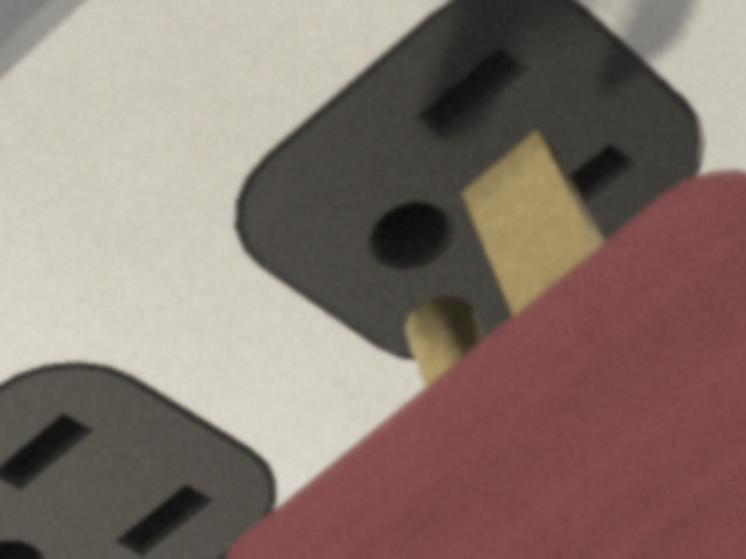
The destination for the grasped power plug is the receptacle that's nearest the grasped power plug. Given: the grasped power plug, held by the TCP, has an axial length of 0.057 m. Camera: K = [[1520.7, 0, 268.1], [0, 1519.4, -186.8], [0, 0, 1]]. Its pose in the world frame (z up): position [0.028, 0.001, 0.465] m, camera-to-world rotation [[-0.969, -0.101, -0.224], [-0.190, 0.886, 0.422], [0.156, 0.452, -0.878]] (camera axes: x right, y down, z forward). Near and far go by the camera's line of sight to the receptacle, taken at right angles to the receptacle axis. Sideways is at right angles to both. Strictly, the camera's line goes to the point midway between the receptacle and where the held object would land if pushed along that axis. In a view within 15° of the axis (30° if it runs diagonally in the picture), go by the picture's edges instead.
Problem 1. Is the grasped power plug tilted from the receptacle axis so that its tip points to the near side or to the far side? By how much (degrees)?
far side, 2°
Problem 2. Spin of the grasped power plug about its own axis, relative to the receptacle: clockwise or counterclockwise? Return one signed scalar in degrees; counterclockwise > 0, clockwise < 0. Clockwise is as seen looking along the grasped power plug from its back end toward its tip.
0
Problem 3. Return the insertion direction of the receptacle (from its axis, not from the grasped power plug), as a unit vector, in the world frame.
[0.00, 0.00, -1.00]
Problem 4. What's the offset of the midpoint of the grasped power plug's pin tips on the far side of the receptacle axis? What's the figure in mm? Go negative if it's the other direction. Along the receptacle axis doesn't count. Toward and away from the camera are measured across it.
0
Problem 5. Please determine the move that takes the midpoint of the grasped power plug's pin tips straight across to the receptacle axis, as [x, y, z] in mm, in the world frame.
[-0.1, 0.1, 0.0]
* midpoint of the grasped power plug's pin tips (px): (506, 264)
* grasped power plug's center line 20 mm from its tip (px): (615, 517)
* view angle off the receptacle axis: 44°
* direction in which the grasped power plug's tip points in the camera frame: [-0.15, -0.41, 0.90]
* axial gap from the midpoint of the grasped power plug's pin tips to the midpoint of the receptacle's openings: 8 mm
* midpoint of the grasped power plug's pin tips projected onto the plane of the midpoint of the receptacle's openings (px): (472, 183)
